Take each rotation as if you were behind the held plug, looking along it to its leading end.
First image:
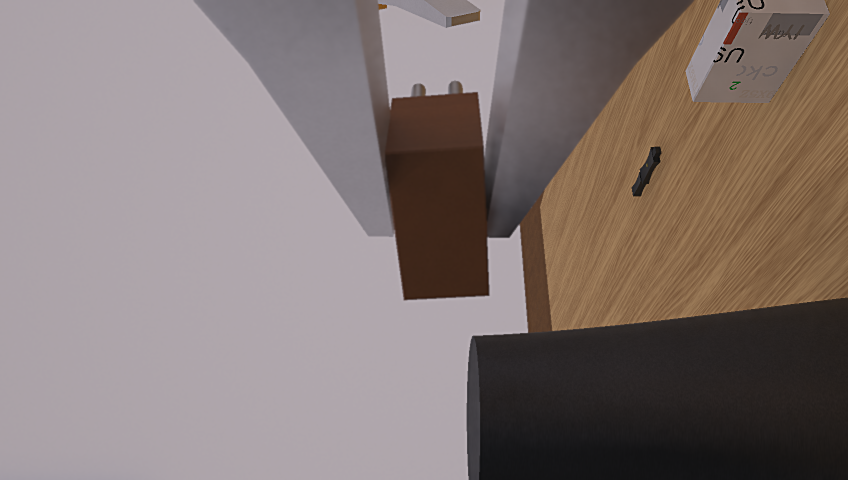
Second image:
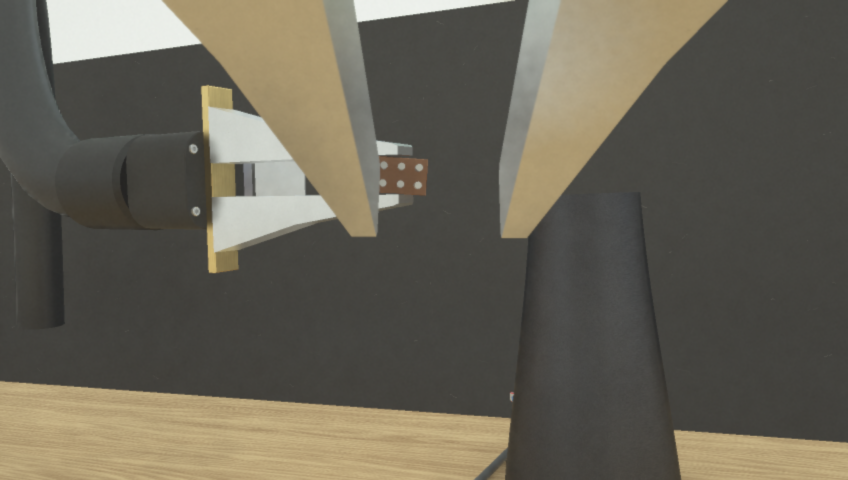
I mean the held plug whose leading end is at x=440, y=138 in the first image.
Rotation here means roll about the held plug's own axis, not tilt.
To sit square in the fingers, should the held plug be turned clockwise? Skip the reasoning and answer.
yes

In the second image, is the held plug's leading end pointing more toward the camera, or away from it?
toward
